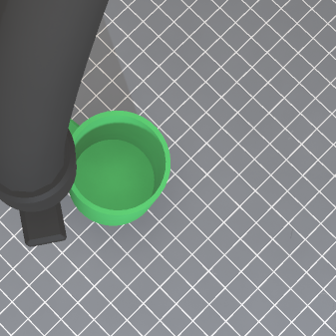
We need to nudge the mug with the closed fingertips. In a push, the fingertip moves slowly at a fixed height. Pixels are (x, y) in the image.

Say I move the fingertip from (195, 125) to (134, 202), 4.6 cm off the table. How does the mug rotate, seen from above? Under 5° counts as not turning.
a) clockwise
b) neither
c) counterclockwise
a

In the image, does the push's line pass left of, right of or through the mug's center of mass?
Right of it

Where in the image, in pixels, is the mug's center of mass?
(108, 168)
